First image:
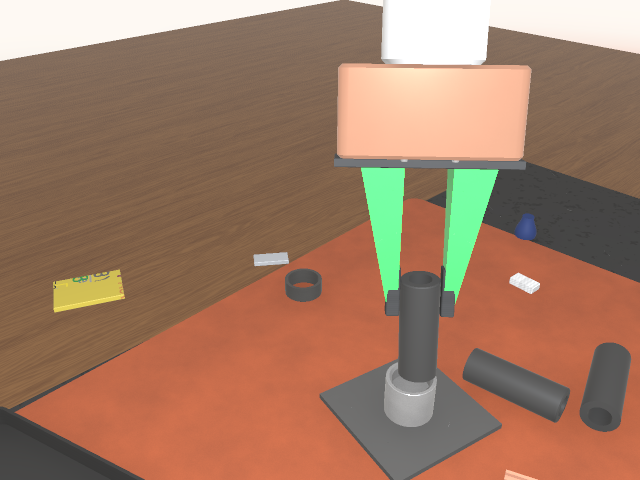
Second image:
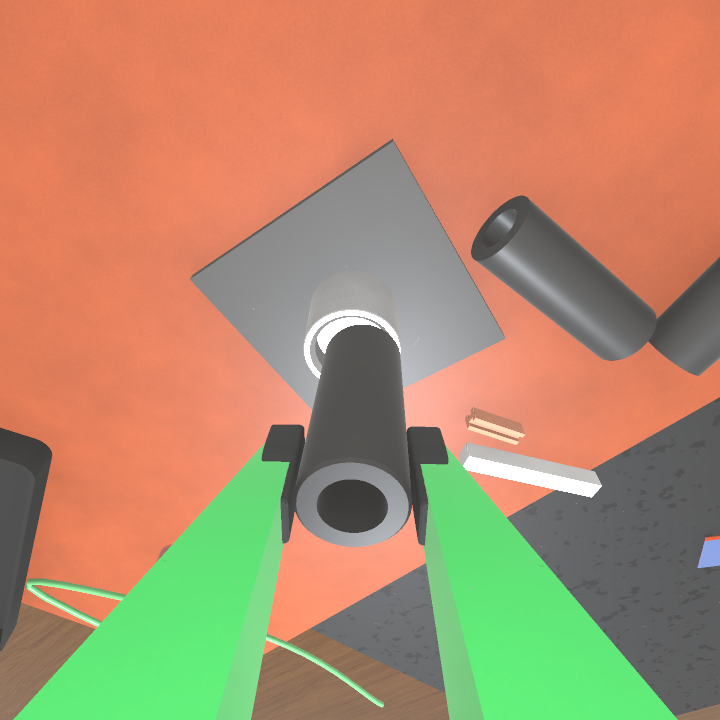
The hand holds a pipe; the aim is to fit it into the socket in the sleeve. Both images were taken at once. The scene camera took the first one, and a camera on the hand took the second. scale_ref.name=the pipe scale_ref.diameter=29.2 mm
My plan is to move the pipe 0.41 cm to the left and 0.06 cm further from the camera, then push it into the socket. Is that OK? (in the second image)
Not yet. Tilt the pipe's back end 8° further from the camera, pivoting on its tip. Then make that move, and push it straight in.

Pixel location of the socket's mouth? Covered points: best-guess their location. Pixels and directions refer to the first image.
[411, 377]

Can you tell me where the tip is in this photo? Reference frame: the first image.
[417, 371]

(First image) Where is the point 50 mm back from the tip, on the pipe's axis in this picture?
[419, 313]

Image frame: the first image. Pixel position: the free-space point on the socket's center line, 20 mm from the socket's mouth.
[413, 357]

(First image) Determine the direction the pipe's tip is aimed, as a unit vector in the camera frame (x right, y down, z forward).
[0.03, 0.92, 0.38]

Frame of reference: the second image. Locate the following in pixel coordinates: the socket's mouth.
[352, 352]

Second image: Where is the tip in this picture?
[362, 359]

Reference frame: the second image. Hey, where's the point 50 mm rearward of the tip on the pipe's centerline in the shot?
[357, 437]

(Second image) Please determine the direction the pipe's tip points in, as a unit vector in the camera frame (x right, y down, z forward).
[0.04, -0.46, 0.89]

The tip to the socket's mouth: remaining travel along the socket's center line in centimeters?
0.54 cm

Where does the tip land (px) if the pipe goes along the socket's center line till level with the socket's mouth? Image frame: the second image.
[362, 351]

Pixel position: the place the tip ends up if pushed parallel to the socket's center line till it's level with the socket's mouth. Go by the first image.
[416, 376]
